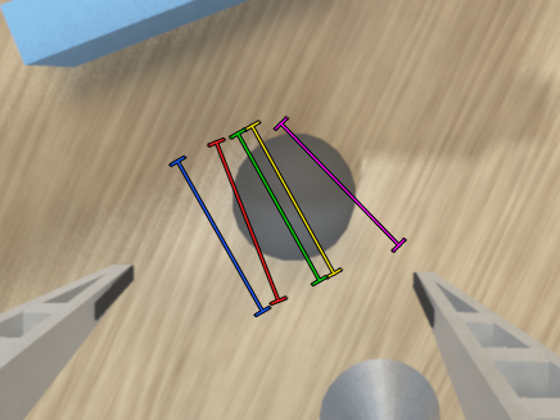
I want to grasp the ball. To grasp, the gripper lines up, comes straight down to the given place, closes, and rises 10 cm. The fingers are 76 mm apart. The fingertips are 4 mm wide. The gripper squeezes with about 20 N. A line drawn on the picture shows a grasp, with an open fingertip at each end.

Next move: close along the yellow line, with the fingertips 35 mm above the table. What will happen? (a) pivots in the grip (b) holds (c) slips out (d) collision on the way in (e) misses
b
